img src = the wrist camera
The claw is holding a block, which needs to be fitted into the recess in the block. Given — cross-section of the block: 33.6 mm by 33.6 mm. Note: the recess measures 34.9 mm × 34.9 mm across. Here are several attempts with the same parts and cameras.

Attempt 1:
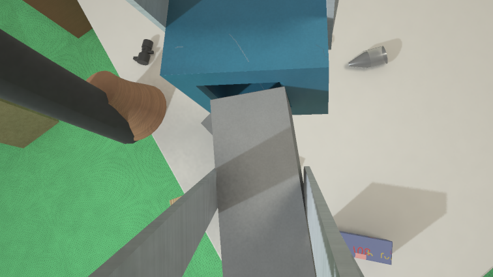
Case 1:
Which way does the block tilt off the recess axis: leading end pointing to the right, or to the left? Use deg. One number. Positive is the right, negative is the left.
-8
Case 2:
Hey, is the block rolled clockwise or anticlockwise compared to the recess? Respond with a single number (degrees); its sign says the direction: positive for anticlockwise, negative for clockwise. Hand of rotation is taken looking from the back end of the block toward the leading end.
-1
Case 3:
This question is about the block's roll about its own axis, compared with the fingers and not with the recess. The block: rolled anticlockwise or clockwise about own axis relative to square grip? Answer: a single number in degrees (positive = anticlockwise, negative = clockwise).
6
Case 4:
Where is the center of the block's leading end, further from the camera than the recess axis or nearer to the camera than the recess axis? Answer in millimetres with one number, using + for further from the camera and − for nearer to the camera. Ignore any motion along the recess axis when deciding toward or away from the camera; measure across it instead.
0.5
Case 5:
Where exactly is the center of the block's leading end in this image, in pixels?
[254, 105]
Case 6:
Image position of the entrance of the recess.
[248, 97]
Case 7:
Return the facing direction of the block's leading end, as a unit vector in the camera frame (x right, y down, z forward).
[-0.15, -0.93, 0.35]
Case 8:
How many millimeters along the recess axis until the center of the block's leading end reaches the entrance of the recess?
3.7 mm

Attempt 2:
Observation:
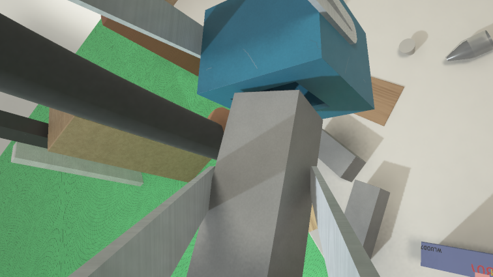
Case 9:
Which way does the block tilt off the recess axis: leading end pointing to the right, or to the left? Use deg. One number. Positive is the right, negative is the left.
10
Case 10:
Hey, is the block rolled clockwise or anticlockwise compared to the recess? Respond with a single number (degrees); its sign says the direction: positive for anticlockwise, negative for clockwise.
-7
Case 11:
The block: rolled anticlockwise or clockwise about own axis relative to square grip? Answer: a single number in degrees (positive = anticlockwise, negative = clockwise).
24
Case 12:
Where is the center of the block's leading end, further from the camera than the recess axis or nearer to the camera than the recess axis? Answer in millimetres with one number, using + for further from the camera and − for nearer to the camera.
-10.0
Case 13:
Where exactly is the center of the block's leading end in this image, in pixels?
[280, 106]
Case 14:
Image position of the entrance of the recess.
[282, 103]
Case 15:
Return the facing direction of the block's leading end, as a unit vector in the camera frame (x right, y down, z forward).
[0.17, -0.90, 0.40]
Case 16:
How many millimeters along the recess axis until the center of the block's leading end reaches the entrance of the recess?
5.8 mm

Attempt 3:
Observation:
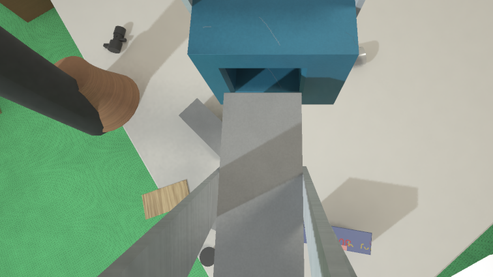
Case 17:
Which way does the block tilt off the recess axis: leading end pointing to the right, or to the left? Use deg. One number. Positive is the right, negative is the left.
0
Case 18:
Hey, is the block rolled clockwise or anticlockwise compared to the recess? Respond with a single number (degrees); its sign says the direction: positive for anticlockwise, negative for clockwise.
0
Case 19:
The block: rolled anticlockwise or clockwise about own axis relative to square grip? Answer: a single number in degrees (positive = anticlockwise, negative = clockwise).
0
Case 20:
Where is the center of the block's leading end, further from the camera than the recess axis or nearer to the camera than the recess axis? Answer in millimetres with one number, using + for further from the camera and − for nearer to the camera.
0.0
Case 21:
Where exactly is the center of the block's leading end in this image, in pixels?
[264, 103]
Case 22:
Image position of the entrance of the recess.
[265, 83]
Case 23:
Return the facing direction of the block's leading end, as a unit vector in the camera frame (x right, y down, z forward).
[0.00, -0.96, 0.29]
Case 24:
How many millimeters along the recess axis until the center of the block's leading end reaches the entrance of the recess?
10.4 mm

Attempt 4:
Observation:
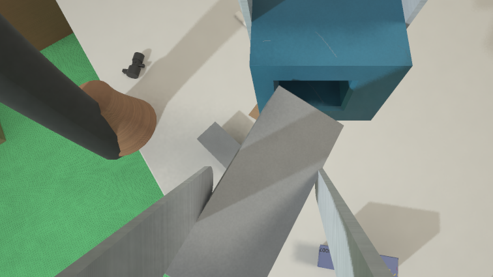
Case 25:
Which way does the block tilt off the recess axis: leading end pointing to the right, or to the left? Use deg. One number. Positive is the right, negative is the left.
29
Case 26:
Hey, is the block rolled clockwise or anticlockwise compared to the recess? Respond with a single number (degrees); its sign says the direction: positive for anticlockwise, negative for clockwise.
-14
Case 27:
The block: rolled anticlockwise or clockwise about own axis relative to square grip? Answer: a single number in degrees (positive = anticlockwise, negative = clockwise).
-14
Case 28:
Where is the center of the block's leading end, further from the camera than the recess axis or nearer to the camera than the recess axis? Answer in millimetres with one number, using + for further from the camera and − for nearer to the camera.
-4.9
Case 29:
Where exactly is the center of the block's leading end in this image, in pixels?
[301, 113]
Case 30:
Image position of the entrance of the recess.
[312, 97]
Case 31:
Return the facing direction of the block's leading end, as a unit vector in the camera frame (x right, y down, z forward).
[0.48, -0.82, 0.30]
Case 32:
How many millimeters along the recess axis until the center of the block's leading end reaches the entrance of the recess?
10.3 mm
